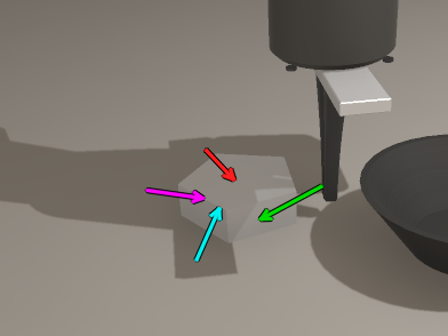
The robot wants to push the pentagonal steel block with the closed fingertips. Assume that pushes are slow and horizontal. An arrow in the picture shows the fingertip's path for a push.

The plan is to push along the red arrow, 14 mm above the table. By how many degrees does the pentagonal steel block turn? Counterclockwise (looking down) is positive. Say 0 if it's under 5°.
0
